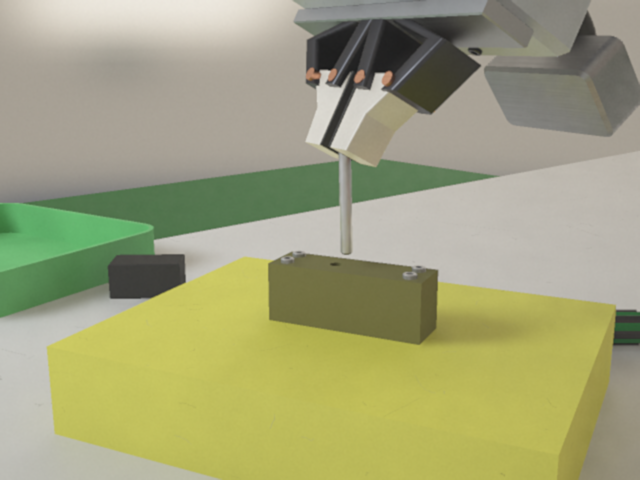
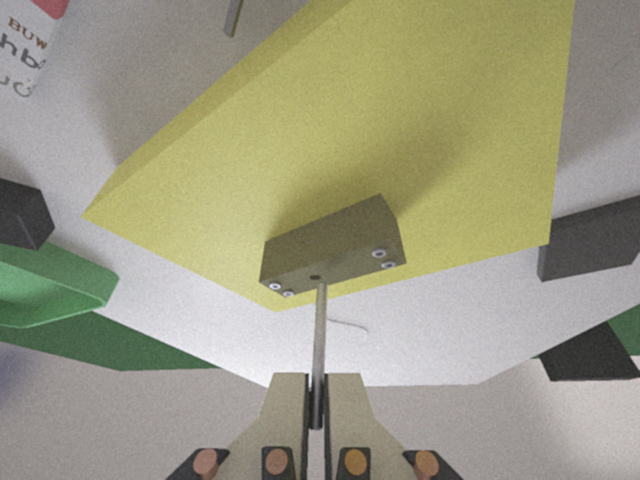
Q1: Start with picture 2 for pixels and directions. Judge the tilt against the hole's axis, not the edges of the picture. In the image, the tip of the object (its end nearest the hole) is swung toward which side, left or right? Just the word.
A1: right

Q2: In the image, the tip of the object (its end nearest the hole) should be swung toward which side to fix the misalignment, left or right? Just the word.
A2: left

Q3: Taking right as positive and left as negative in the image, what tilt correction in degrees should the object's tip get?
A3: -3°

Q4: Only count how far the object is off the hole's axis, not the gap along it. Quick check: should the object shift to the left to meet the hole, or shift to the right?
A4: It should shift to the left.

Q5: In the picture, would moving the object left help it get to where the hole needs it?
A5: Yes

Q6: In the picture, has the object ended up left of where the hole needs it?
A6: No

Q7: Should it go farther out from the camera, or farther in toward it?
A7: Farther out from the camera, 2.5 mm.

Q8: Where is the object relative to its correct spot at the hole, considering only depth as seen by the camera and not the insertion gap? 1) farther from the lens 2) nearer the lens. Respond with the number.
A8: 2
